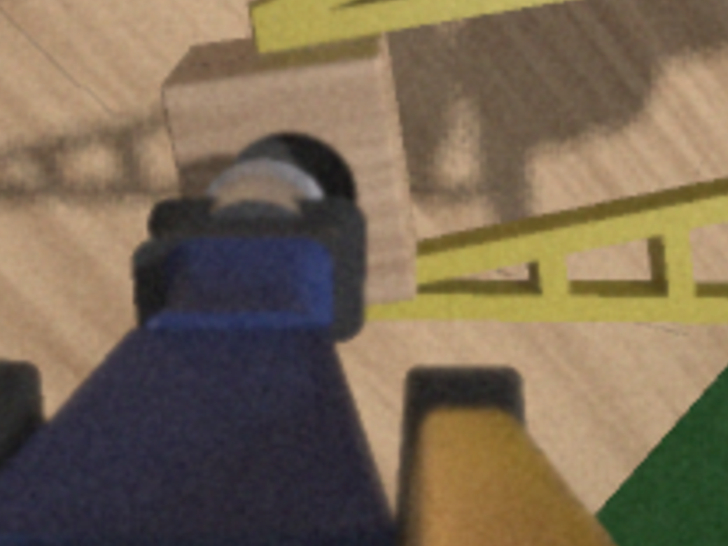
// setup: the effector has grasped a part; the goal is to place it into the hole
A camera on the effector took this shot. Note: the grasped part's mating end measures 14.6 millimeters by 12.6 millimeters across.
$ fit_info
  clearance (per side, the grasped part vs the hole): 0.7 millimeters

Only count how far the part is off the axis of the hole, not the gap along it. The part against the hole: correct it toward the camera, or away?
toward the camera
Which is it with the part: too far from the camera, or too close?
Too far from the camera, 1.3 mm.
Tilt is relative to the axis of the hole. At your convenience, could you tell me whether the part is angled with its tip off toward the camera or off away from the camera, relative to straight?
Toward
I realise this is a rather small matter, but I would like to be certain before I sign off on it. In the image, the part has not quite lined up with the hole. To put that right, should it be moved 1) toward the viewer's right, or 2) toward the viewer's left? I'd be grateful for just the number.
1
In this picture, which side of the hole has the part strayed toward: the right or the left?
It has strayed toward the left.
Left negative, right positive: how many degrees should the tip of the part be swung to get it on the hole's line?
2.3°
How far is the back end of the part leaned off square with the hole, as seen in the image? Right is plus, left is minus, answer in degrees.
2.3°
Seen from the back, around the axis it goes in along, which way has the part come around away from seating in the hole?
Clockwise
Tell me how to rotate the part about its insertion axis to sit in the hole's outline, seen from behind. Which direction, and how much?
Counterclockwise, 8.4 degrees
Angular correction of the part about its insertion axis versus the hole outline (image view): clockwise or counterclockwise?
counterclockwise
